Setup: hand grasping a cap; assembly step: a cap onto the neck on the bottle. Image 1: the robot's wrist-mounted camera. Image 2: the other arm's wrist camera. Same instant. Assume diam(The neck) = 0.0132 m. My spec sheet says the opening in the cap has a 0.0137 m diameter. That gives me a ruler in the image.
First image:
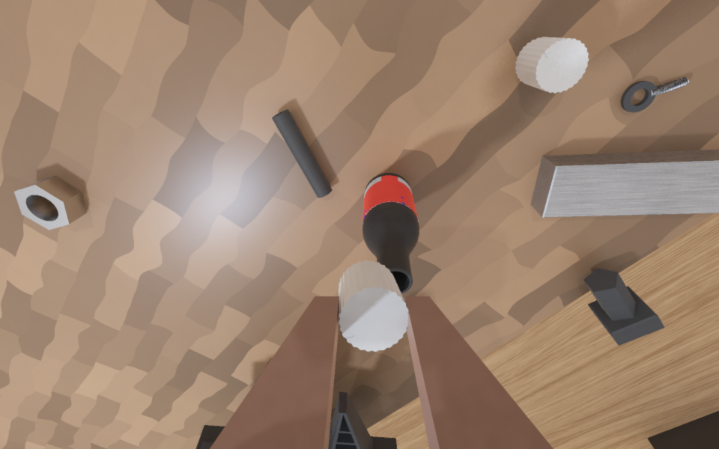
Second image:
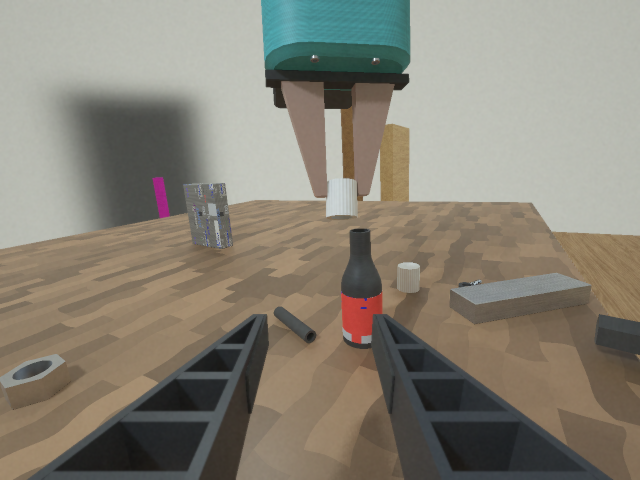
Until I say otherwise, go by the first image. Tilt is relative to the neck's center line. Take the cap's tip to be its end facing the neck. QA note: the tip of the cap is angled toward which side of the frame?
Left

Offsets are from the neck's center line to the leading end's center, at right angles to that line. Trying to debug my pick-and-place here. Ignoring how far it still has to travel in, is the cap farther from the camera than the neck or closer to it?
Closer

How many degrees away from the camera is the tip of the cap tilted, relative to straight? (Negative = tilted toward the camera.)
18°

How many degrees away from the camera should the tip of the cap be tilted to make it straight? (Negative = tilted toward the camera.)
-18°

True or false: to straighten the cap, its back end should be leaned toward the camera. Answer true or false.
false

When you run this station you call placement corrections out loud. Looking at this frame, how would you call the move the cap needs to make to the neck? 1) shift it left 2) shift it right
2
